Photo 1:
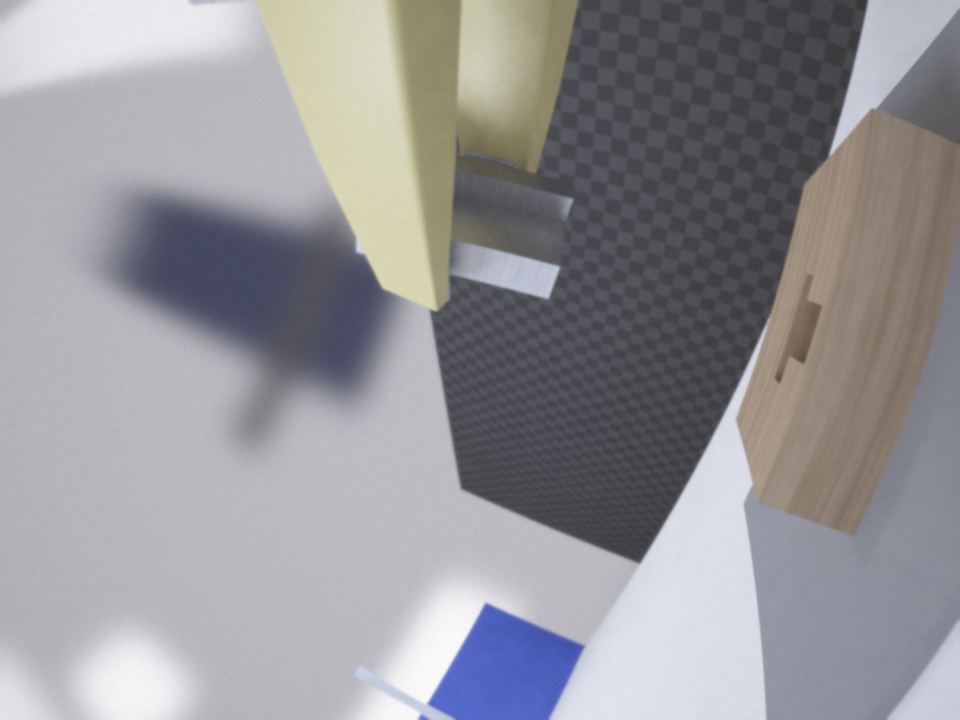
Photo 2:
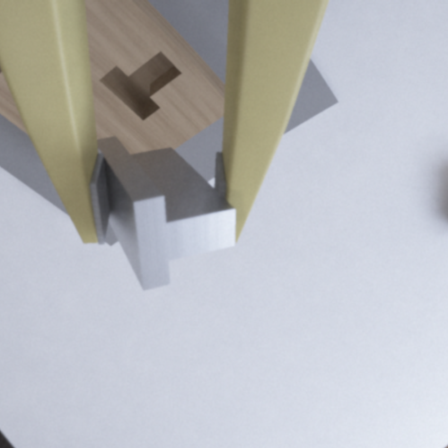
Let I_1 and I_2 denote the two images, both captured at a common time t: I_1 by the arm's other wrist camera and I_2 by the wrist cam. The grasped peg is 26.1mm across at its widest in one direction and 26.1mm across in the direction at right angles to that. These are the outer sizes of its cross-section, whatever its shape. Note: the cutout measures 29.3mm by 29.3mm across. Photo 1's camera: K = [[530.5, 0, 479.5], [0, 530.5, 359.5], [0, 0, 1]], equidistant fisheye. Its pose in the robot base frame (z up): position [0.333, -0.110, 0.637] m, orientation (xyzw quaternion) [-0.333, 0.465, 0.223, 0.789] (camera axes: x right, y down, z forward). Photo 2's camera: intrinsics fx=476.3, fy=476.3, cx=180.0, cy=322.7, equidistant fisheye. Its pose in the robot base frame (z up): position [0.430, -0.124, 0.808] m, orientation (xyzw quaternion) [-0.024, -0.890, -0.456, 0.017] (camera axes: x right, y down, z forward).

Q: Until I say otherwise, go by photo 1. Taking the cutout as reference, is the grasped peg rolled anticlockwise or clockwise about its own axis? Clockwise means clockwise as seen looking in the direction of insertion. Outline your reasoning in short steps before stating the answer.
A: Across its leading end, its midline runs from (546, 284) to (571, 211)
Matched to the cutout, that would run from (545, 297) to (570, 202)
So it's rolled about 39° clockwise
Answer: clockwise
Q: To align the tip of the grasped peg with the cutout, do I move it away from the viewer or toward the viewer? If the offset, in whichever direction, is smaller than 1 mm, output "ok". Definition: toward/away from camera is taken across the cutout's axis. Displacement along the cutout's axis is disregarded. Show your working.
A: Photo 1: leading end at (558, 250), cutout at (801, 328)
Photo 2: leading end at (135, 168), cutout at (145, 81)
Let g be the gap along the axis, d the offset away from photo 1's camera, and s the offset downward in photo 1
s ≈ -0.2 mm
In photo 1 it looks 64.3 mm out along the axis: 0.98 g + 0.2 d = 64.3
In photo 2 it looks -3.2 mm across the axis (right is positive): -0.75 d + 0.66 s = -3.2
Solving: g = 64.8 mm, d = 4.1 mm
Answer: toward
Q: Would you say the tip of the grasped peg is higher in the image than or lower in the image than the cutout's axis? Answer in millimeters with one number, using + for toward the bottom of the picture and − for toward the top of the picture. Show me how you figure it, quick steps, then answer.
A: Leading end at (558, 250), cutout at (801, 328)
Gap along the axis ≈ 64.8 mm
Pushed straight in, it lands at (798, 326)
Its miss has a component of 0.9 px toward the top of the picture
Scale that way ≈ 4.13 px/mm
Offset = 0.9 / 4.13 = 0.2 mm
Answer: -0.2
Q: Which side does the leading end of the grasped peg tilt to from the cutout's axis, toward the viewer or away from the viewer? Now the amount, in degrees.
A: 22 deg away
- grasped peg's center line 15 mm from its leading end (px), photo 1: (502, 235)
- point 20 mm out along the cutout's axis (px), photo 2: (145, 101)
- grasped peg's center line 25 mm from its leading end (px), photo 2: (157, 197)
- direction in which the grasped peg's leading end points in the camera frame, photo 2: [-0.34, -0.61, 0.71]
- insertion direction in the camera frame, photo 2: [-0.05, -0.81, 0.58]
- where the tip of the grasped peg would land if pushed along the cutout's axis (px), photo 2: (138, 86)
